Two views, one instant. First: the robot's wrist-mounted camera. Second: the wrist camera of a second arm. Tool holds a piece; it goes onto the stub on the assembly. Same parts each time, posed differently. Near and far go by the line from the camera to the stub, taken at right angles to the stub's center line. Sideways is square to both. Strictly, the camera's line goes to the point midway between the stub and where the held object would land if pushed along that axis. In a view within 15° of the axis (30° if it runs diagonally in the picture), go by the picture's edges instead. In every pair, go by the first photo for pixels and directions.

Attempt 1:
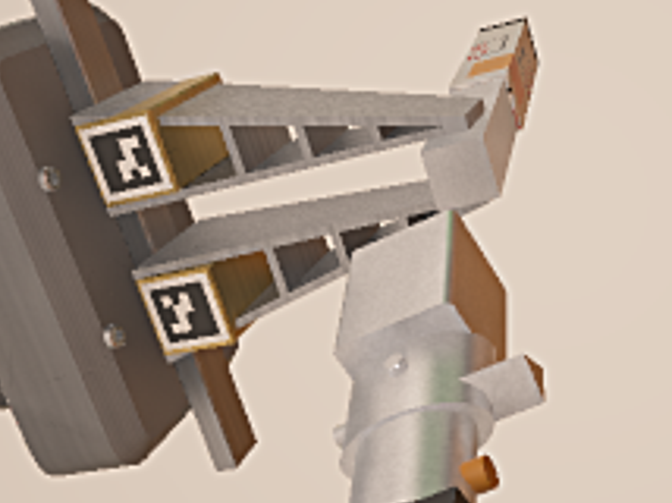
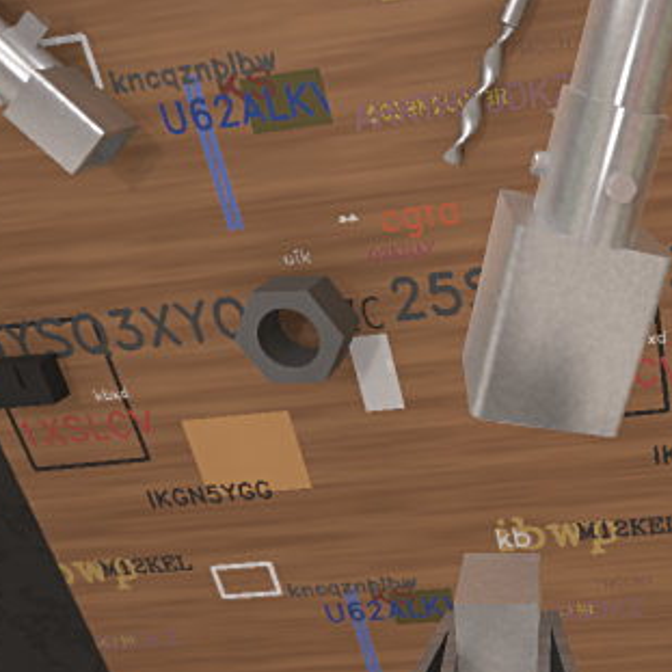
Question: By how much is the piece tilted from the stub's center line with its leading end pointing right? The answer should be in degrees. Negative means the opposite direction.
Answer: -9

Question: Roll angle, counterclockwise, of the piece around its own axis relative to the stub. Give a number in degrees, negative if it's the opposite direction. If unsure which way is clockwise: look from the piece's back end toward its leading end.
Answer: 11

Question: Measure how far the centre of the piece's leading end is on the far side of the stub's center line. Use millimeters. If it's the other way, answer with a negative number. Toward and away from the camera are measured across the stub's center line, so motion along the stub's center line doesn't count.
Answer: 7.0

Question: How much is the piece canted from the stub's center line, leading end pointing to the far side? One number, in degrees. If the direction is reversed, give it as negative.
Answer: -12

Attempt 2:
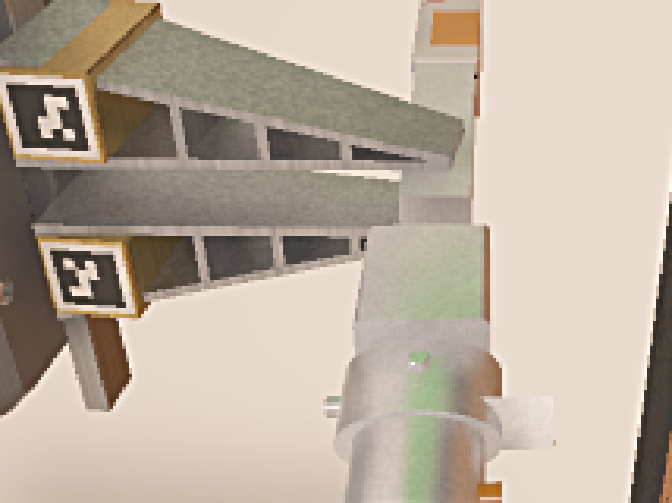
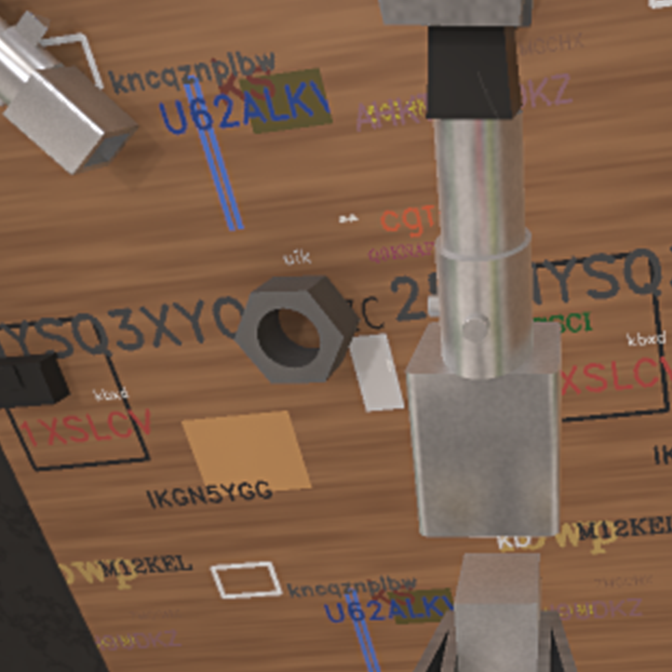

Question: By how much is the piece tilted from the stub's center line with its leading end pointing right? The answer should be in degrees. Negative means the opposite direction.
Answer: 0

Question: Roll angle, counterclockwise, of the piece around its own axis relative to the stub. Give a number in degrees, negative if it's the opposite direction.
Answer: 0

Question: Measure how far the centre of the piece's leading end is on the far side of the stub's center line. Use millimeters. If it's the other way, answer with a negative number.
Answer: 0.0

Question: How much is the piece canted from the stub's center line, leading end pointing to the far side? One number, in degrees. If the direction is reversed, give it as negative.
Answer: 0

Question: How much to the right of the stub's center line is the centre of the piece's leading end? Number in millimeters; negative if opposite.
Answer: 0.0

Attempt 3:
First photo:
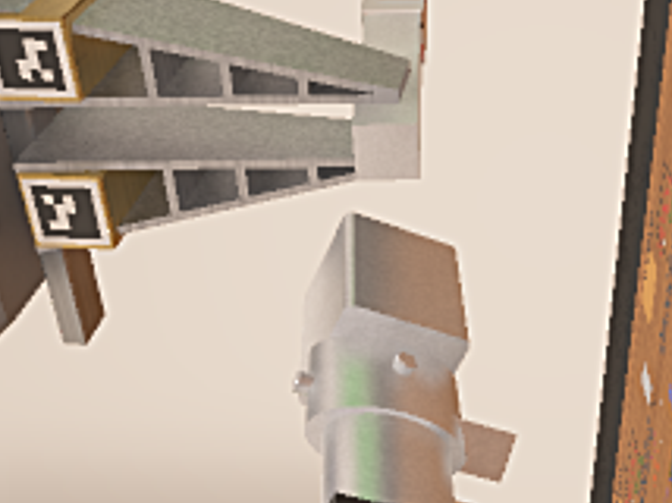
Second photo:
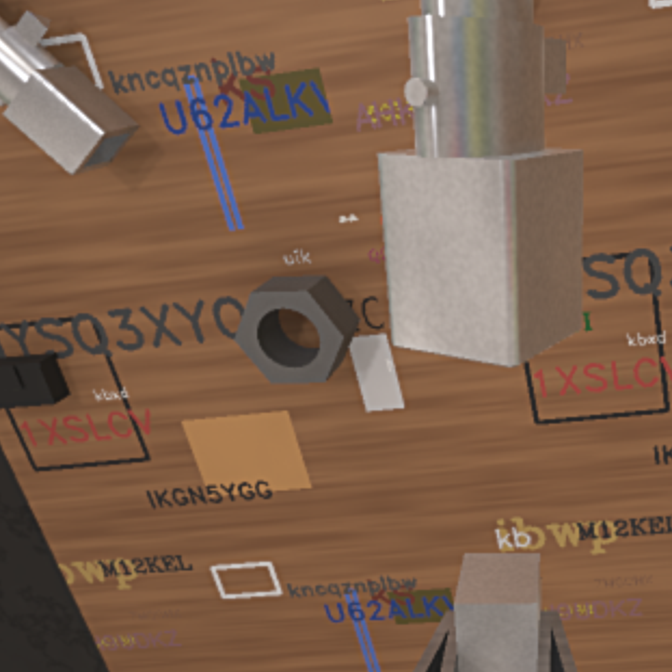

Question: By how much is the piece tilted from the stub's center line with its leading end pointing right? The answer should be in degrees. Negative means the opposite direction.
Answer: -3

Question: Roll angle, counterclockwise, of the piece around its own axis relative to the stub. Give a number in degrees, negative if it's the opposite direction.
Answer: -27

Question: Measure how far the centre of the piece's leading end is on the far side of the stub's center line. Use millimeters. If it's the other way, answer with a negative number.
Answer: 0.2

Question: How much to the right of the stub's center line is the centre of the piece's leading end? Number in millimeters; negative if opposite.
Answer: 0.3

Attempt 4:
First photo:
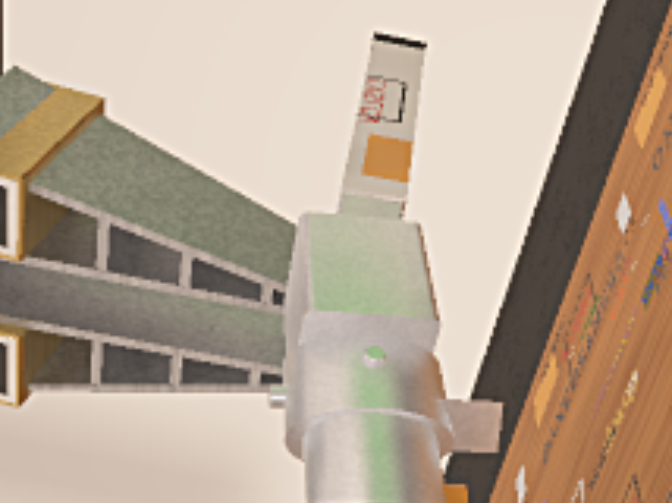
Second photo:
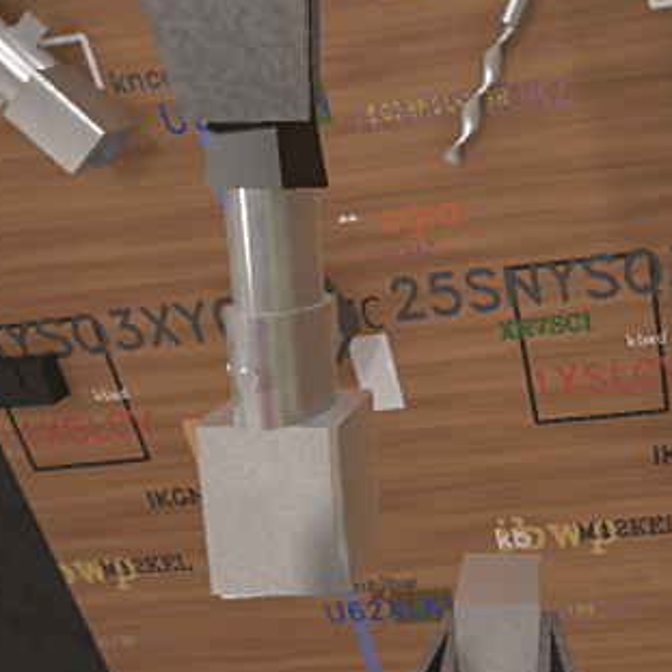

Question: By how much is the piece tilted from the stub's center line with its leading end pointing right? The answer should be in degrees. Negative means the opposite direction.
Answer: -10

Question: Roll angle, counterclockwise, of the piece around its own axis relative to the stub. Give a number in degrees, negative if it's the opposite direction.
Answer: -1

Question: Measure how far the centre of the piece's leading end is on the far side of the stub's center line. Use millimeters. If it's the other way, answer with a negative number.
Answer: -28.4

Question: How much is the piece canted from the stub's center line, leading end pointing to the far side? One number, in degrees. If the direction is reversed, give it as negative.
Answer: 0

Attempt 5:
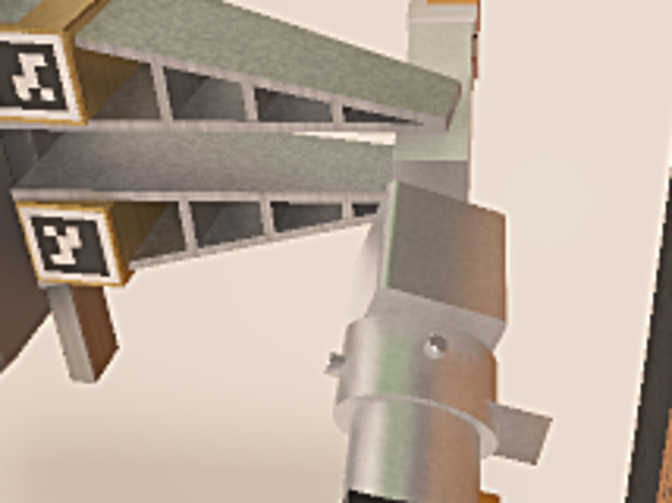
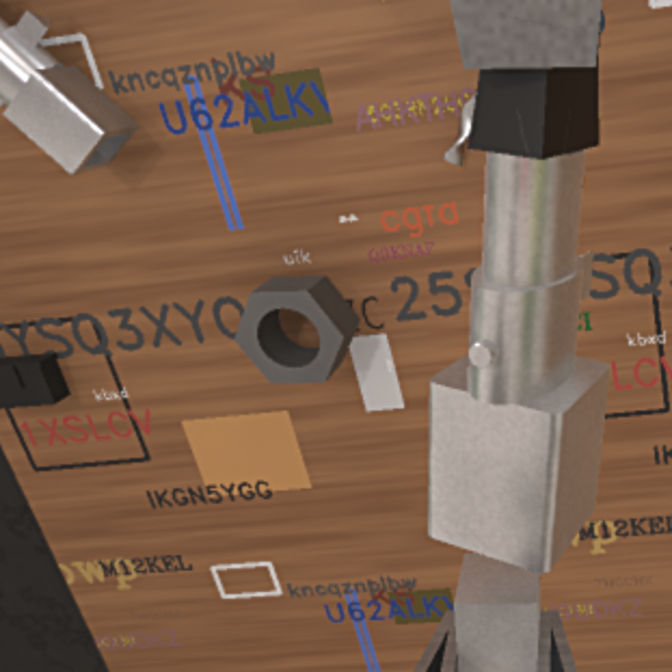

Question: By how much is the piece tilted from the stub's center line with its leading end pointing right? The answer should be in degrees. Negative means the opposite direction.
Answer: 0

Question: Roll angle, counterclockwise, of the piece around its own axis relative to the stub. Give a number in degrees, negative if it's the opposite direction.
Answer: -23

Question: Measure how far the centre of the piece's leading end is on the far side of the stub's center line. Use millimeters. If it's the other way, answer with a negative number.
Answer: 2.6

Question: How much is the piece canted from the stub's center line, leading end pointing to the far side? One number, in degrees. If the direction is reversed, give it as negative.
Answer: -5

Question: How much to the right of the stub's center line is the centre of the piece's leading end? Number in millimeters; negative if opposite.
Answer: 0.4

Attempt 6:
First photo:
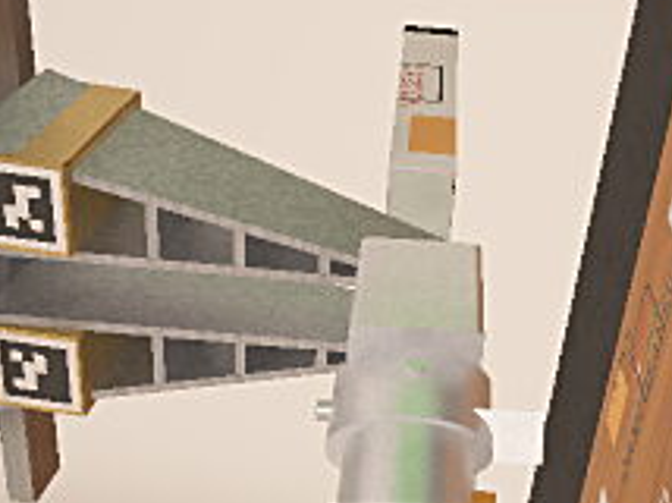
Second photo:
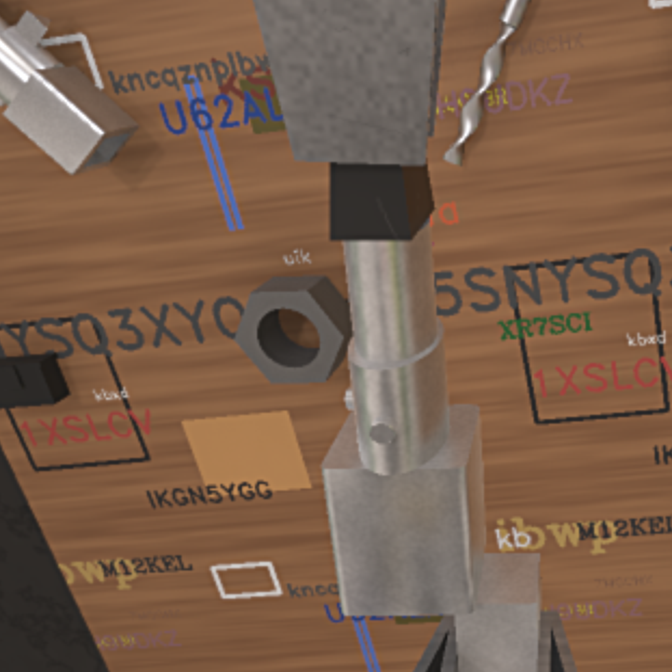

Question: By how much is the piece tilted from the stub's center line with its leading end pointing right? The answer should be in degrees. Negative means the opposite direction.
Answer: 0

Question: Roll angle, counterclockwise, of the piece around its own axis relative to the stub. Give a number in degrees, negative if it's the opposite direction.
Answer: 1

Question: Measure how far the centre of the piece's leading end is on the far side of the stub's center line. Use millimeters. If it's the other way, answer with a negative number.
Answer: -12.2

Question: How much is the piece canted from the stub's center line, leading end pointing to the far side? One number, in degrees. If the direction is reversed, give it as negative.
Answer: 0

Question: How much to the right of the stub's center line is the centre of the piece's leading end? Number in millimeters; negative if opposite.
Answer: 0.7
